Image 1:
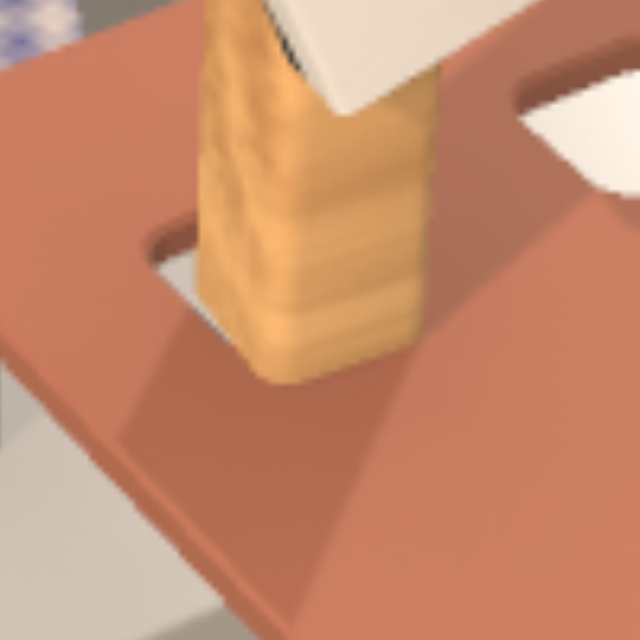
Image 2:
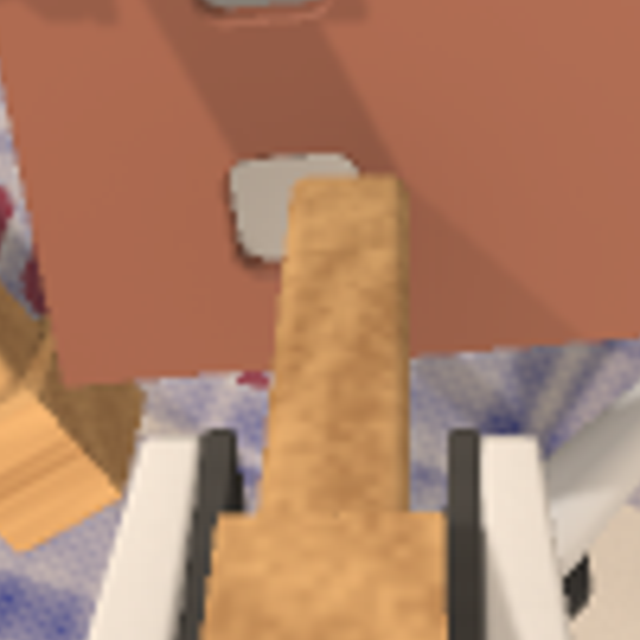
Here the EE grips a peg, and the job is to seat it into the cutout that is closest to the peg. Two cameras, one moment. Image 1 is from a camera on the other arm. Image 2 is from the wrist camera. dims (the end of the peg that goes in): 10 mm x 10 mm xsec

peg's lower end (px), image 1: (308, 310)
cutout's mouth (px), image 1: (276, 262)
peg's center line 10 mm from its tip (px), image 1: (315, 168)
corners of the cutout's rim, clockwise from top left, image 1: (132, 241), (303, 171), (422, 283), (248, 357)
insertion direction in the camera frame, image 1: [0.01, 0.85, 0.53]
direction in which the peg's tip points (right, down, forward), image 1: [-0.01, 0.84, 0.55]
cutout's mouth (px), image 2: (296, 217)
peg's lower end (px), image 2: (349, 225)
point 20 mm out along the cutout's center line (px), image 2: (272, 388)
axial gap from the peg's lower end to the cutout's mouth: 0.3 mm
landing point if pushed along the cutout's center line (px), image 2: (350, 222)
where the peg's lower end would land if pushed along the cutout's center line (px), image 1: (308, 314)

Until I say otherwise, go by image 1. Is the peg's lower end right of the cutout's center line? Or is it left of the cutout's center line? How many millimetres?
right, 1.8 mm

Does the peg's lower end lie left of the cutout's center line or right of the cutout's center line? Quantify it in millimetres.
right, 1.8 mm

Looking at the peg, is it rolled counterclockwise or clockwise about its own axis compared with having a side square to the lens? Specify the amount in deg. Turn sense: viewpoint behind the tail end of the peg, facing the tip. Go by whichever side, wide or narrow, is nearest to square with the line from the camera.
counterclockwise, 31 degrees

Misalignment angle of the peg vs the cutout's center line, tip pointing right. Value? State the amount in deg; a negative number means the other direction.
-1

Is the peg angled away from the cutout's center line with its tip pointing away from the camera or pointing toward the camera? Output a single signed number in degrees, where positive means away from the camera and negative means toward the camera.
1

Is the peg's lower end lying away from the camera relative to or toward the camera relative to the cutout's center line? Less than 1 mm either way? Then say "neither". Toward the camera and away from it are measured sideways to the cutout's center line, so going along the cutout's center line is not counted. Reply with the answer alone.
toward

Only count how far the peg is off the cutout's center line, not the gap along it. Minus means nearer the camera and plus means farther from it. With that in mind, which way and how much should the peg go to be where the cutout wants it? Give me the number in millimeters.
+4.3 mm

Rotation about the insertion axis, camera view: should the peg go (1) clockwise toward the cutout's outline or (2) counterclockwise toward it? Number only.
2

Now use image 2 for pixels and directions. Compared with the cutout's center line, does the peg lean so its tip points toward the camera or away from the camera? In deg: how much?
0 degrees
